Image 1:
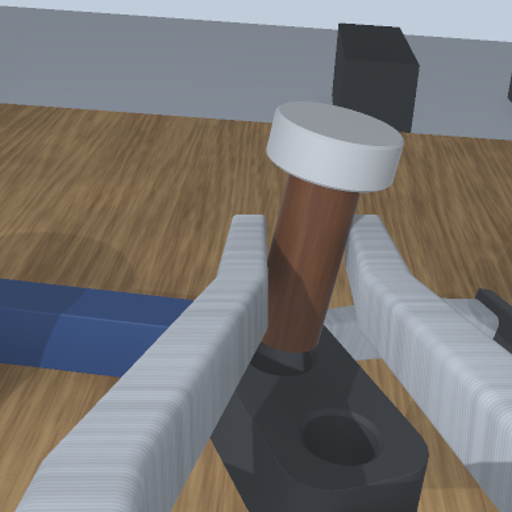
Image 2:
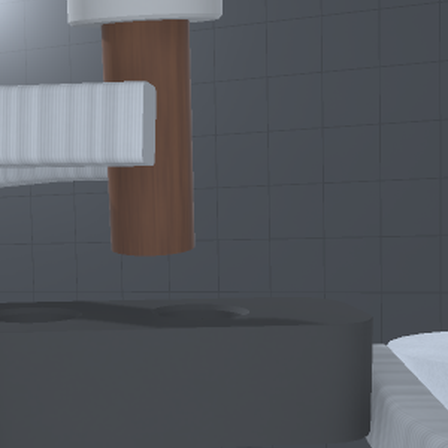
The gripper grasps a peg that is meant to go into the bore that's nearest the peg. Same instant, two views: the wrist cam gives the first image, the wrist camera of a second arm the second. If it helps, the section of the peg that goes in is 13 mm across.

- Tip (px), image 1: (285, 332)
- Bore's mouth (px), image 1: (280, 354)
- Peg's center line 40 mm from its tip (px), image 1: (337, 132)
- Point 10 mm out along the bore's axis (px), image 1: (285, 310)
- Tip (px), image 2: (152, 247)
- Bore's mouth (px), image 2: (200, 311)
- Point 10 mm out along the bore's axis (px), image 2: (200, 246)
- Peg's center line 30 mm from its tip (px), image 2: (145, 48)
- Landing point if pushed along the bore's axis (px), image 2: (153, 308)
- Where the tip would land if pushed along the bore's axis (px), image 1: (279, 376)
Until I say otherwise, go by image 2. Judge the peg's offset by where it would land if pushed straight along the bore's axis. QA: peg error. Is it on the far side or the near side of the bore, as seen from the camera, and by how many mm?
Far side, 2.4 mm
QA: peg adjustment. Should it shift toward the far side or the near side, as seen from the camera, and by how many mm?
Near side, 2.4 mm
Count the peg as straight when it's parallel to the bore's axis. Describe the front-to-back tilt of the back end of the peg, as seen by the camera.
Leaning toward the camera
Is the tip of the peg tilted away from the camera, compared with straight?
Yes
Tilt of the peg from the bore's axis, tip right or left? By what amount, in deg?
Right, 1 degree
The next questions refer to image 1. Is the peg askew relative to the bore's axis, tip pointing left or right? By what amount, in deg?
Left, 6 degrees
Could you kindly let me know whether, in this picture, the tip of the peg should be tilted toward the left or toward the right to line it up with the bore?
The tip should be tilted toward the right.
